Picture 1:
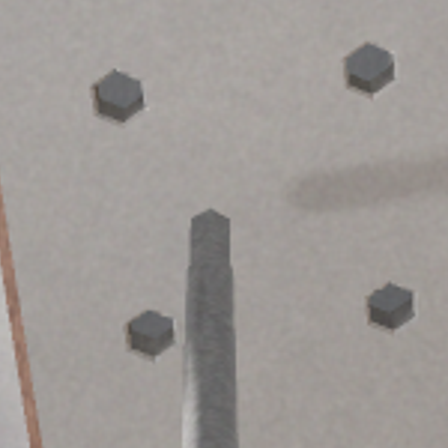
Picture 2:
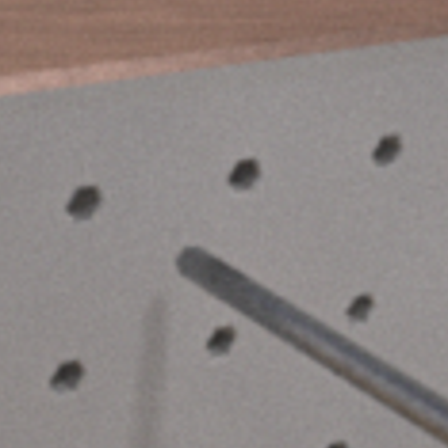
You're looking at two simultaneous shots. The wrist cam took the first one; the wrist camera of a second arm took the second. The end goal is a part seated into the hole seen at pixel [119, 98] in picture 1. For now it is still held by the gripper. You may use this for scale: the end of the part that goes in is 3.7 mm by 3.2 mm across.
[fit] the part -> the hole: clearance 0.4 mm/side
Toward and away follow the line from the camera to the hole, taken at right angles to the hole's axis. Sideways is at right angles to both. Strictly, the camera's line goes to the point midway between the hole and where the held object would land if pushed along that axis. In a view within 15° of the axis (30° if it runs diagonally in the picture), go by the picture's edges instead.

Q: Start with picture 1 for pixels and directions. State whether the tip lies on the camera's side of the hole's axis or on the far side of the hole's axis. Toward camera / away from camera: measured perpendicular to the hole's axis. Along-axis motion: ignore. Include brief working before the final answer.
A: Picture 1: tip at [210, 228], hole at [119, 98]
Picture 2: tip at [187, 259], hole at [245, 177]
Let g be the gap along the axis, d the offset away from picture 1's camera, and s the offset to the right in picture 1
s ≈ 7.7 mm
In picture 1 it looks 9.8 mm out along the axis: 0.29 g + 0.95 d - 0.08 s = 9.8
In picture 2 it looks -1.0 mm out along the axis: 0.71 g - 0.65 d + 0.26 s = -1.0
Solving: g = 4.5 mm, d = 9.6 mm
Answer: far side
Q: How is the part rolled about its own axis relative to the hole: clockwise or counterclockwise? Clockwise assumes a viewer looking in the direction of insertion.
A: clockwise
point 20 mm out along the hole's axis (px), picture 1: [111, 176]
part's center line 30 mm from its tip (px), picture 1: [210, 387]
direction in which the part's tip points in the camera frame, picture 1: [-0.03, -0.36, 0.93]
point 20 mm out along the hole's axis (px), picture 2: [366, 244]
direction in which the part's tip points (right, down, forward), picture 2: [-0.52, -0.39, 0.76]
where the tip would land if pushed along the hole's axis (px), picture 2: [162, 243]
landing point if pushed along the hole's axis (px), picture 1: [209, 209]
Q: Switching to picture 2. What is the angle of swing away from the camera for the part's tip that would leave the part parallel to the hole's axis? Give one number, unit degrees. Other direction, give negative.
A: -1
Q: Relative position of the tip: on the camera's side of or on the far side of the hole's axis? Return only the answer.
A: camera's side
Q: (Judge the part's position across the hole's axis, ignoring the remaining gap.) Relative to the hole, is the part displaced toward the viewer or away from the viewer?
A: Toward the viewer
